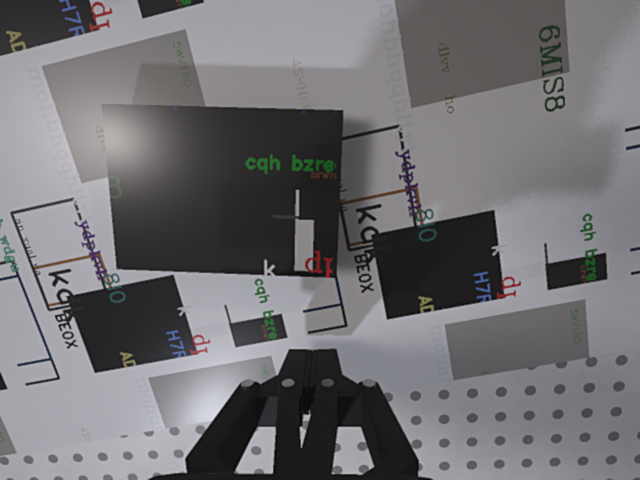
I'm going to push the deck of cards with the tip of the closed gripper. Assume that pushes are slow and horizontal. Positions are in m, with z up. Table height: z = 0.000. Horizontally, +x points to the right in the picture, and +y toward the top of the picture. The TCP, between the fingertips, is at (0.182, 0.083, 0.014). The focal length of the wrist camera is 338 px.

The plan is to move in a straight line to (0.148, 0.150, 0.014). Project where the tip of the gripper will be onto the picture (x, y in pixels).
(231, 215)

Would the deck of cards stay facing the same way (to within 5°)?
Yes

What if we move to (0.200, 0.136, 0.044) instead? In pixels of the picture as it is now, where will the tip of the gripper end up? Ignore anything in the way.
(360, 266)
